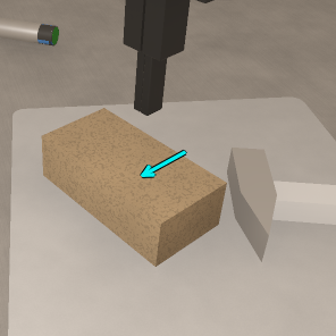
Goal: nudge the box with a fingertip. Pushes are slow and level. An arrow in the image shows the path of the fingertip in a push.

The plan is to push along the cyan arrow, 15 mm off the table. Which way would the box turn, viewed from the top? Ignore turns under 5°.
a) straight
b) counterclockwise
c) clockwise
a

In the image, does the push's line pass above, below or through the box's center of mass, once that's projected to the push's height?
Through it

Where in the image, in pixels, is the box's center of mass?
[127, 178]

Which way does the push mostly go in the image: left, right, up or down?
left

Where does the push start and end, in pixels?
From [184, 152] to [143, 175]
